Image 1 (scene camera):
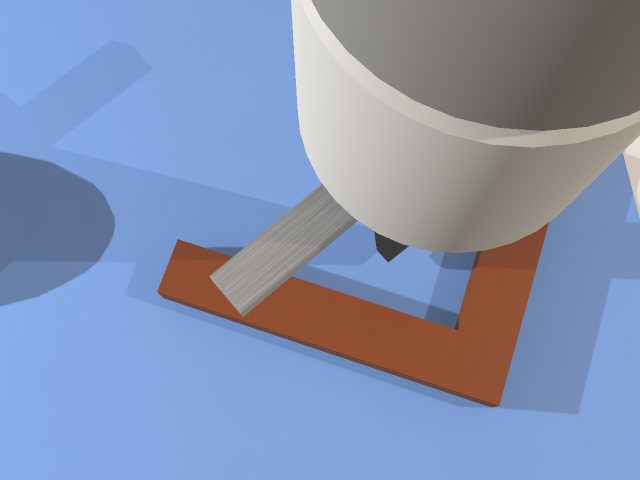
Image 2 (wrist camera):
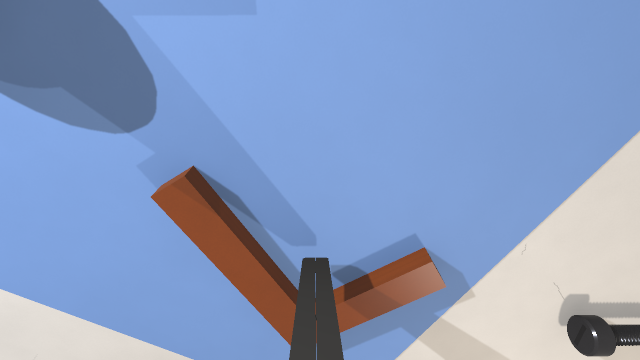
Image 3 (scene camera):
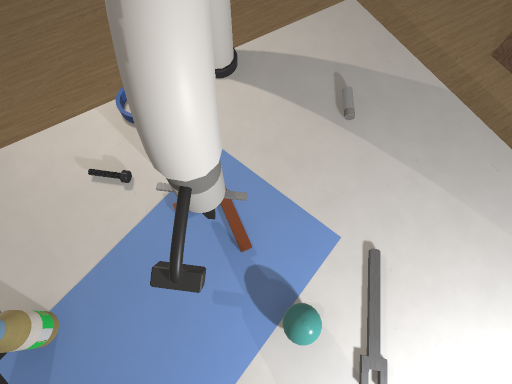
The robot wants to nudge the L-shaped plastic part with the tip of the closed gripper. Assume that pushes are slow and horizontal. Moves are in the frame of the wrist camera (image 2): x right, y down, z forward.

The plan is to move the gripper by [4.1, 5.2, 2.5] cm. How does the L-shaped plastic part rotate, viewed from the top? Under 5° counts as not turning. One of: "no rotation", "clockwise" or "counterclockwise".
clockwise

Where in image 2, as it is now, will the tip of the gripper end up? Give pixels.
[382, 334]

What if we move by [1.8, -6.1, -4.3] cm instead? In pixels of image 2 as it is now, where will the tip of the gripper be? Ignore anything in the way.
[359, 136]
